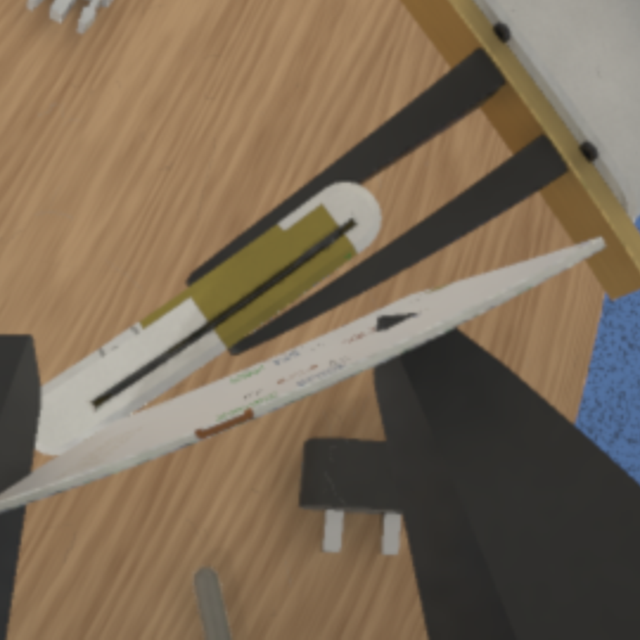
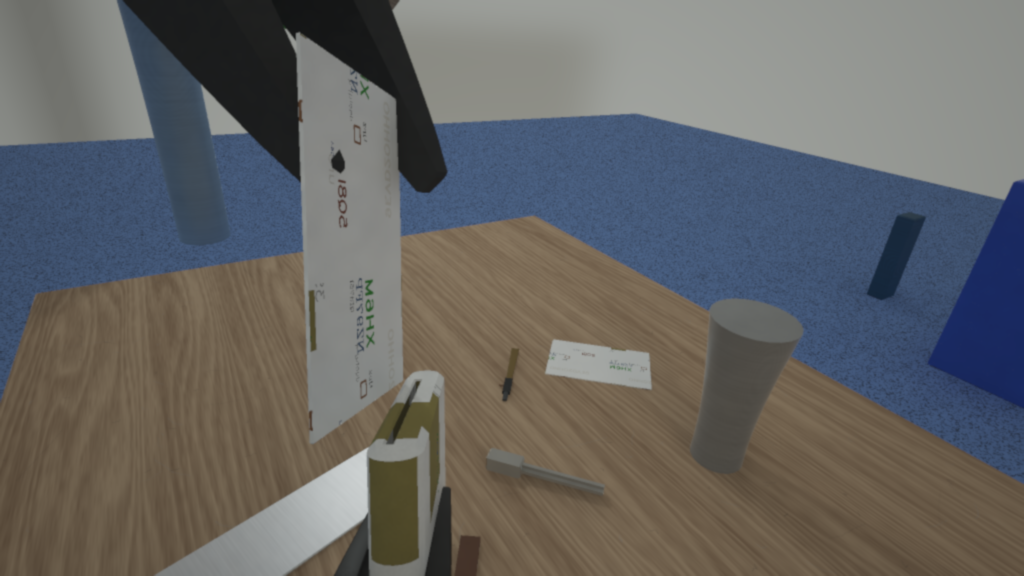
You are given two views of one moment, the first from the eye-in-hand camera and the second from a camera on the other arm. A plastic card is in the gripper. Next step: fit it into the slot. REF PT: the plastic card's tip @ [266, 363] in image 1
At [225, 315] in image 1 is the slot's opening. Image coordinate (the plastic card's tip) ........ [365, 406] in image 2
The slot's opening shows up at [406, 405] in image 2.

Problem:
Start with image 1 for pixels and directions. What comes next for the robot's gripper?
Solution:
Turn the plastic card 12 degrees anticlockwise, as seen from its back end. Shift the plastic card 6.8 mm to the left and 8.3 mm toward the top of the picture. Then slide it straight in.

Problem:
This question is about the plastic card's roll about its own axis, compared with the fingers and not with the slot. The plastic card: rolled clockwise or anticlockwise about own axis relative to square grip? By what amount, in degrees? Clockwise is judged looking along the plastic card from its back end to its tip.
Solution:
Anticlockwise, 20 degrees
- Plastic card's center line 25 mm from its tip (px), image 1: [270, 368]
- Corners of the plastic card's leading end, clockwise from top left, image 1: [124, 417], [403, 298], [405, 302], [126, 422]
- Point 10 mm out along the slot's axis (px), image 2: [405, 368]
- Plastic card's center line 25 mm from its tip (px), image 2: [362, 313]
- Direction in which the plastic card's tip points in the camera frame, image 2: [0.00, 1.00, 0.09]
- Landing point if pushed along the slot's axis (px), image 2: [365, 407]
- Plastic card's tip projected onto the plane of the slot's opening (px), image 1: [266, 363]
